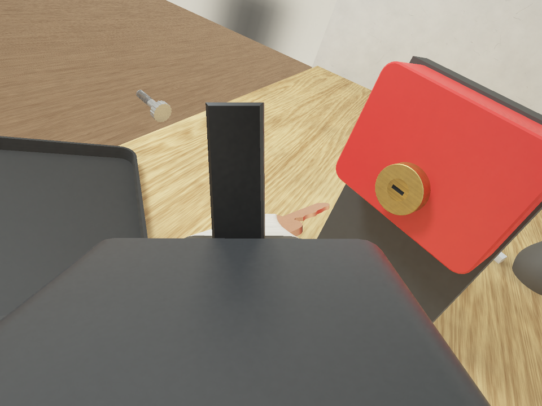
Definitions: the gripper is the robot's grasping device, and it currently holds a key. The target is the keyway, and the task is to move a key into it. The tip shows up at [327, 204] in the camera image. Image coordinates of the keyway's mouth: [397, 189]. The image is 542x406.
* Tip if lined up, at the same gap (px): [327, 212]
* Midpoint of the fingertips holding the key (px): [260, 227]
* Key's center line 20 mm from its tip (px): [301, 215]
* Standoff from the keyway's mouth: 65.3 mm
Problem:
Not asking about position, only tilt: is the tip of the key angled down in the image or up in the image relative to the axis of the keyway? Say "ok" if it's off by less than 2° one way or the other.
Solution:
Up
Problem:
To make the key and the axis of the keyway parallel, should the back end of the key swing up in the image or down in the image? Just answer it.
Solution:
Up
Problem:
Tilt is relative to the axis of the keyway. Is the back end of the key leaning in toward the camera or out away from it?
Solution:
toward
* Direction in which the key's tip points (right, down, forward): [0.68, -0.23, 0.69]
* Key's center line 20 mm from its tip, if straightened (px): [298, 213]
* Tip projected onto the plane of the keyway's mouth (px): [397, 184]
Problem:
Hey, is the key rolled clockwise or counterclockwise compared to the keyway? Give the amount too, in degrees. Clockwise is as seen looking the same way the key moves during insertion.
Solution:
Counterclockwise, 27°
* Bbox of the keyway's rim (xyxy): [391, 184, 404, 195]
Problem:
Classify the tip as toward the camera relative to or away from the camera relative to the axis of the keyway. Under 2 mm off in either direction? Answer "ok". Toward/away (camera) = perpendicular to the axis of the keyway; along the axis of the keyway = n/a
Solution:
ok
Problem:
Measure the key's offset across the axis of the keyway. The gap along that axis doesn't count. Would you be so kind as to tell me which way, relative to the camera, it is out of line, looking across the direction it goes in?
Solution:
Toward the camera
